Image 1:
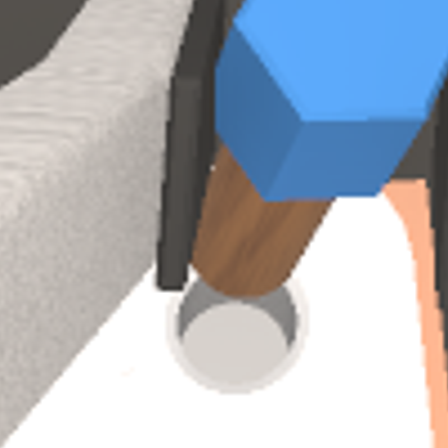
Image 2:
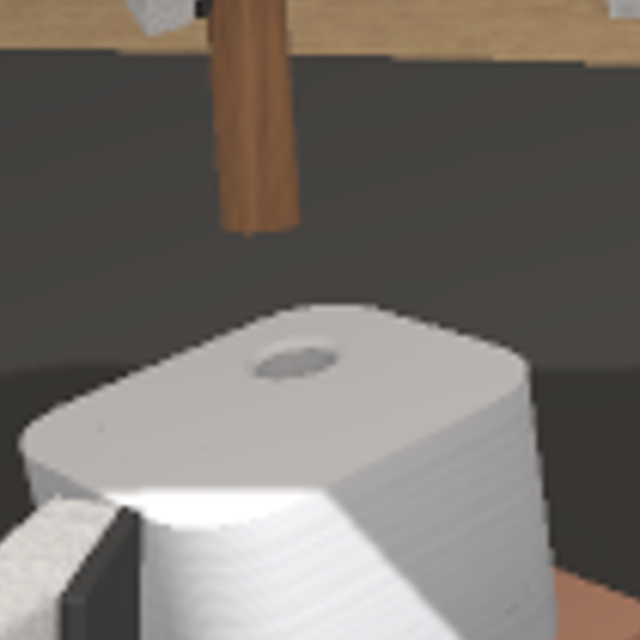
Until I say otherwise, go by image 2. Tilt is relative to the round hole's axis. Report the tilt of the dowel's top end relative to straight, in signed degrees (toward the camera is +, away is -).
-6°

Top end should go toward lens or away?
toward

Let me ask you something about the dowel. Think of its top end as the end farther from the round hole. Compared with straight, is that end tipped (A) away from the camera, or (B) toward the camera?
A

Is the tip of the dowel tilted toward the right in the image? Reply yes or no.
no

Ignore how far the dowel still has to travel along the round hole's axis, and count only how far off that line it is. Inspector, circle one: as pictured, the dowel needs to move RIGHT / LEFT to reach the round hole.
Right

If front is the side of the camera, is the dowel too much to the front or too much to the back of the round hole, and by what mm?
Too much to the back, 2 mm.

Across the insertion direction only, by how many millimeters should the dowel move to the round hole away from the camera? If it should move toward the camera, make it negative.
-2 mm
